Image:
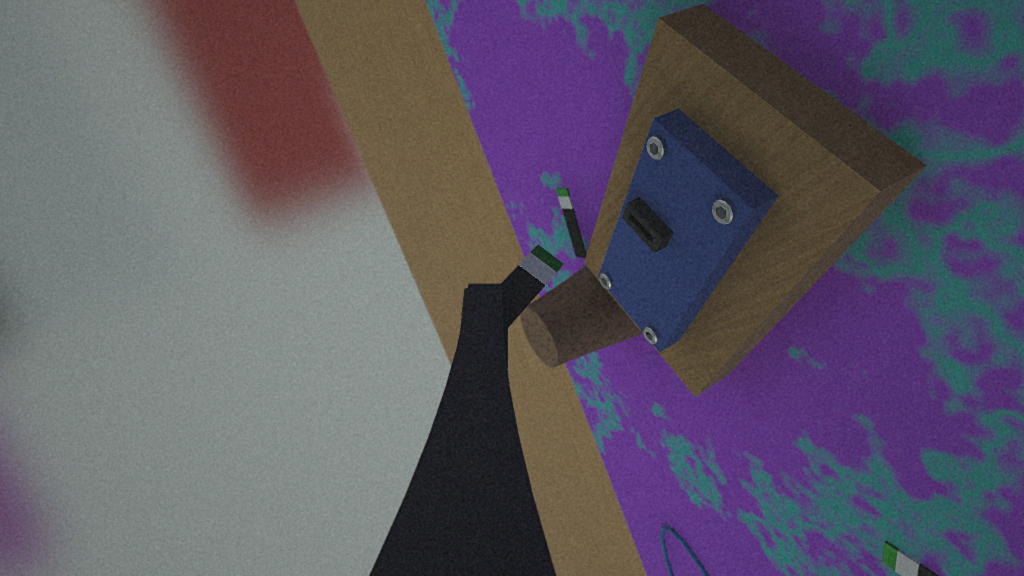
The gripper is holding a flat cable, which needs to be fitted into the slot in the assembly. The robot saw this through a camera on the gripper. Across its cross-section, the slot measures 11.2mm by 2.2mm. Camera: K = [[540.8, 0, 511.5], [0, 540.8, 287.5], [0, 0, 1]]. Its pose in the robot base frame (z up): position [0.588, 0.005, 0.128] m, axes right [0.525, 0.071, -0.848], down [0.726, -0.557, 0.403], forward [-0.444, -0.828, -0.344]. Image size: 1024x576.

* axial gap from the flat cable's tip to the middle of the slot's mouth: 26.5 mm
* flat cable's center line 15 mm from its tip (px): (521, 286)
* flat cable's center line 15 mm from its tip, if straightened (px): (508, 274)

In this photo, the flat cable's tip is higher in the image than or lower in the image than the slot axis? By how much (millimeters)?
4.2 mm higher

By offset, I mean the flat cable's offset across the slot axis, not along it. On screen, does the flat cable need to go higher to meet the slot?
No

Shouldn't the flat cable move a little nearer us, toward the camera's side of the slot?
Yes

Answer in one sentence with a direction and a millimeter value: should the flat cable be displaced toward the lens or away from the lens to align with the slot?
It should be displaced 9.4 mm toward the lens.
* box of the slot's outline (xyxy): [627, 213, 653, 242]
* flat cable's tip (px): (550, 254)

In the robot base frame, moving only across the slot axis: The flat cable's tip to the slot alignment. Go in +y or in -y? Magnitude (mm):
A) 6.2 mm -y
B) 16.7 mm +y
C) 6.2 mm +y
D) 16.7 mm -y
C
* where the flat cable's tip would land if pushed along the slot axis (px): (618, 223)

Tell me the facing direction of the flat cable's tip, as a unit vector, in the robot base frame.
[-0.37, -0.01, -0.93]

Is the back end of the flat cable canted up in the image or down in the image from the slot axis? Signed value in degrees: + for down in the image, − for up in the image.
19

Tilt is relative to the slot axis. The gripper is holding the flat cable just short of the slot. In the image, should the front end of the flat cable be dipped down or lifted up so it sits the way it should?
down

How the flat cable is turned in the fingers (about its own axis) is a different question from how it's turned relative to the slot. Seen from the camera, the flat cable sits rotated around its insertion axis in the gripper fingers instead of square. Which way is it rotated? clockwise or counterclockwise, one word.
clockwise

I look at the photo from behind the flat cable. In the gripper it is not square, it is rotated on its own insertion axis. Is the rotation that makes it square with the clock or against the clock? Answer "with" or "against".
against

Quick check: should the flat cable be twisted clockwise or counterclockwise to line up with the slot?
counterclockwise

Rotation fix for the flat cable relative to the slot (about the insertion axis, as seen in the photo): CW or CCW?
CCW

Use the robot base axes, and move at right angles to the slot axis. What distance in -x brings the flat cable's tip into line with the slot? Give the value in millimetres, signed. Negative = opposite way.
-8.2

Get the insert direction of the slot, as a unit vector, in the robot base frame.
[0.00, 0.00, -1.00]

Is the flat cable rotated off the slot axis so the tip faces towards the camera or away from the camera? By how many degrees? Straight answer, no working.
11 degrees away

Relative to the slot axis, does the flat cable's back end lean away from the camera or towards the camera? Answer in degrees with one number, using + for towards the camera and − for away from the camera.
11
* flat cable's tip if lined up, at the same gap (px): (569, 261)
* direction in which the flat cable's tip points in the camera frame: [0.59, -0.64, 0.49]
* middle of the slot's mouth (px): (640, 227)
